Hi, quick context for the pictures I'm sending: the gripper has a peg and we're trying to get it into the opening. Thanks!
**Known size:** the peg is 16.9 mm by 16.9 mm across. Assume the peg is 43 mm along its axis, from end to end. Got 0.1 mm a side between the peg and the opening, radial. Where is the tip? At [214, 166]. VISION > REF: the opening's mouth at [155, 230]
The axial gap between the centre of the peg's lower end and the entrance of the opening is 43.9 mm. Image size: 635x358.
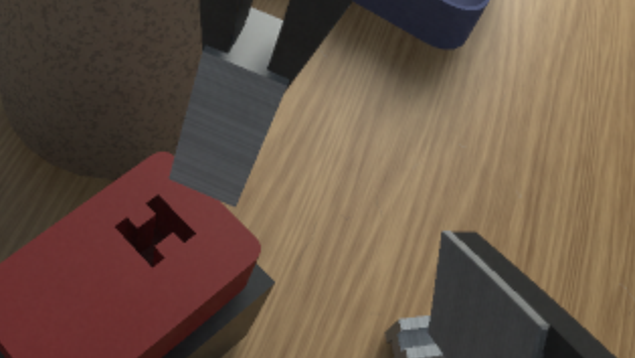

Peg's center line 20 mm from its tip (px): [232, 114]
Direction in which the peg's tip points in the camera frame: [-0.15, 0.50, 0.85]
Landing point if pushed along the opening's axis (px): [195, 245]
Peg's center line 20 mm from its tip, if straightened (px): [226, 118]
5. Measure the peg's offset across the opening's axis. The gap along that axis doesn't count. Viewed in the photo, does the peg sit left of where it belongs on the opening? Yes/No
No
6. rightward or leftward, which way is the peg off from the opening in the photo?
rightward
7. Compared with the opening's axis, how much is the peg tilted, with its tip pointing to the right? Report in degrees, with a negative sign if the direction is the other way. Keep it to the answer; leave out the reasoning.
-4
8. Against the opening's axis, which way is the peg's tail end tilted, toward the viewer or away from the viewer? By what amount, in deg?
Away, 4°
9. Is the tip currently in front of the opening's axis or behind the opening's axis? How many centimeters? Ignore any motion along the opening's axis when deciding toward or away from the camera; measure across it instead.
In front, 0.25 cm
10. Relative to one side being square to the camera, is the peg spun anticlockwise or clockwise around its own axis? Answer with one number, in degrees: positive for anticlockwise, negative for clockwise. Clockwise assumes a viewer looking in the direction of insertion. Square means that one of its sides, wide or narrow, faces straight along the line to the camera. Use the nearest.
-5
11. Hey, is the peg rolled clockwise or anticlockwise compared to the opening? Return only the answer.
Anticlockwise
